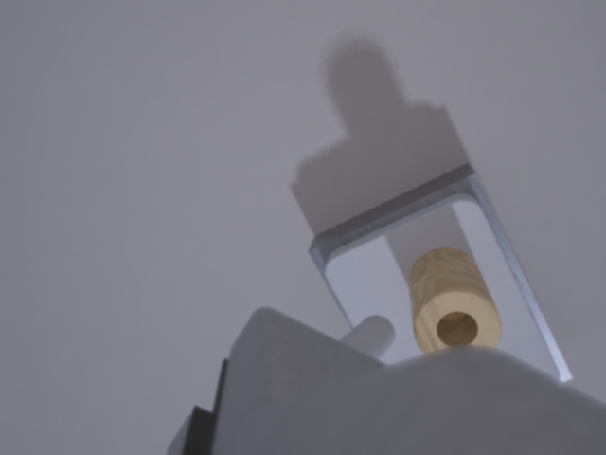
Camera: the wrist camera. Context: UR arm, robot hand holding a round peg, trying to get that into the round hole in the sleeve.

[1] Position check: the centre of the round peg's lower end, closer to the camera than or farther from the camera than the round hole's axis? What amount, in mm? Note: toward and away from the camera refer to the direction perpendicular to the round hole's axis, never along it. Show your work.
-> Tip at (377, 332), round hole at (457, 329)
Gap along the axis ≈ 14.6 mm
Pushed straight in, it lands at (378, 296)
Its miss has a component of 39.7 px closer to the camera
Scale that way ≈ 4.72 px/mm
Offset = 39.7 / 4.72 = 8.4 mm
Answer: 8.4 mm closer

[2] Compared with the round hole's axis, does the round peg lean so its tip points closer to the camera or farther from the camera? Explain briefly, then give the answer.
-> Tip at (377, 332)
10 mm back along its center line: (359, 350)
If it were straight, that would be at (376, 364)
The difference has a component of 13.9 px closer to the camera
At about 5.94 px/mm, that's 13.9 / 5.94 = 2.3 mm
Its rear end leans asin(2.3 / 10) = 13° that way, so its tip points farther from the camera
Answer: farther

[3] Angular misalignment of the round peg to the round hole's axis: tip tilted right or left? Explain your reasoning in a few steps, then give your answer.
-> Tip at (377, 332)
10 mm back along its center line: (359, 350)
If it were straight, that would be at (376, 364)
The difference has a component of 14.4 px left
At about 6.64 px/mm, that's 14.4 / 6.64 = 2.2 mm
Its rear end leans asin(2.2 / 10) = 13° that way, so its tip points right
Answer: right

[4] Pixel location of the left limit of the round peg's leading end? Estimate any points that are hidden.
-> (359, 333)

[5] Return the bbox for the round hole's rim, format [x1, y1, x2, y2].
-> [436, 311, 478, 347]

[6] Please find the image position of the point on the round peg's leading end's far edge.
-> (378, 350)

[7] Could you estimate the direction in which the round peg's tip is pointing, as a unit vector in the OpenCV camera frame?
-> [0.39, -0.08, 0.92]

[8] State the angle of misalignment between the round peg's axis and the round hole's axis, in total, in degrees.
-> 19
